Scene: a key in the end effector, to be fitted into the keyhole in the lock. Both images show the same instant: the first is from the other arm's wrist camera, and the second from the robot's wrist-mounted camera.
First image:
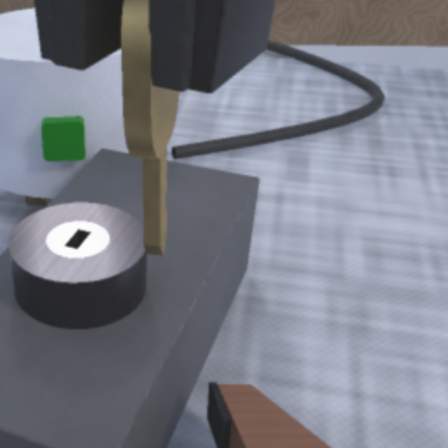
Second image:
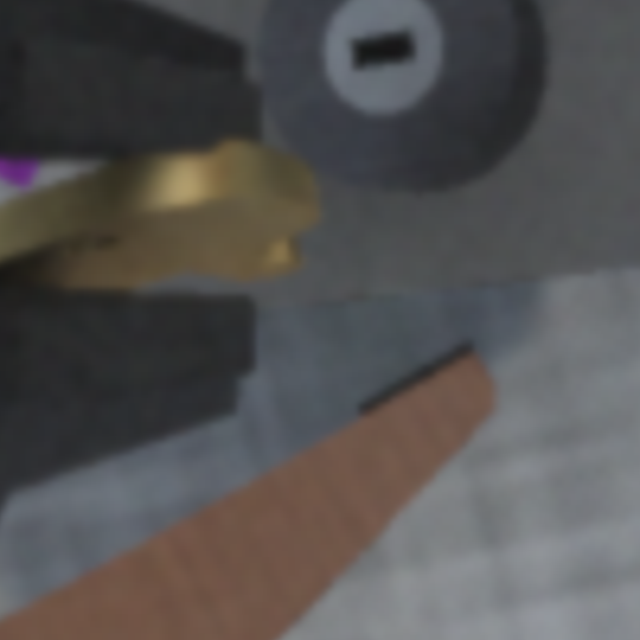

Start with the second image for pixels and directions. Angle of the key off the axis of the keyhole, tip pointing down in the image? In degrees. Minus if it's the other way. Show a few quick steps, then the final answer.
Tip at [283, 259]
30 mm back along its center line: [144, 231]
If it were straight, that would be at [117, 262]
The difference has a component of 34.6 px up in the image
At about 13.15 px/mm, that's 34.6 / 13.15 = 2.6 mm
Its back end leans asin(2.6 / 30) = 5° that way, so its tip points down in the image
Answer: +5
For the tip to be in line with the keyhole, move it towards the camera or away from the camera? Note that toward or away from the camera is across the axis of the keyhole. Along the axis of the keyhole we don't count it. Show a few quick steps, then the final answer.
The second image: tip at [283, 259], keyhole at [382, 49]
The first image: tip at [155, 252], keyhole at [77, 239]
Let g be the gap along the axis, d the offset away from the second image's camera, and s the offset downward in the second image
s ≈ 21.0 mm
In the second image it looks 2.9 mm out along the axis: 0.38 g + 0.91 d - 0.17 s = 2.9
In the first image it looks -2.8 mm out along the axis: 0.82 g - 0.42 d - 0.39 s = -2.8
Solving: g = 8.4 mm, d = 3.6 mm
Answer: towards
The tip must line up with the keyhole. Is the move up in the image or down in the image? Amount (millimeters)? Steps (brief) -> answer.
Tip at [283, 259], keyhole at [382, 49]
Gap along the axis ≈ 8.4 mm
Pushed straight in, it lands at [319, 258]
Its miss has a component of 216.3 px down in the image
Scale that way ≈ 10.28 px/mm
Offset = 216.3 / 10.28 = 21.0 mm
Answer: up, 21.0 mm
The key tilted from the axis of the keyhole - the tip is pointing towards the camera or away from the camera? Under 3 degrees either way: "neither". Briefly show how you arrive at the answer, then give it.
If it were straight, the key would be seen about 25° from end-on
It's seen about 21° from end-on
Its back end leans 25 - 21 = 4° towards the camera, so its tip points away from the camera
Answer: away
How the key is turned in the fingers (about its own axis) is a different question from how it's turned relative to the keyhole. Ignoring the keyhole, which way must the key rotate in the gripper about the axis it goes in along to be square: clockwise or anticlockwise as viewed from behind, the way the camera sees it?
clockwise
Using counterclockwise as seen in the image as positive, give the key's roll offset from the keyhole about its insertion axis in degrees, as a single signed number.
10
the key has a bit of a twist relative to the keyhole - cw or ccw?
ccw
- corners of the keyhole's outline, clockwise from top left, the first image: [78, 228], [92, 232], [77, 250], [63, 246]
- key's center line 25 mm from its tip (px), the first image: [155, 106]
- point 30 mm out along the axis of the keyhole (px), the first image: [71, 92]
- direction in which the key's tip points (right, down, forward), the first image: [0.06, 0.86, 0.50]
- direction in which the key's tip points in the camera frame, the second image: [0.44, 0.07, 0.89]
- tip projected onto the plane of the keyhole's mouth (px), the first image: [154, 290]
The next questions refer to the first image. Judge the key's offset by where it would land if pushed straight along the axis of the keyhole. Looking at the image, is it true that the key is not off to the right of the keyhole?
No
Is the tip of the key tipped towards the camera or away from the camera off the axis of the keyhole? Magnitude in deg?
towards, 6 degrees
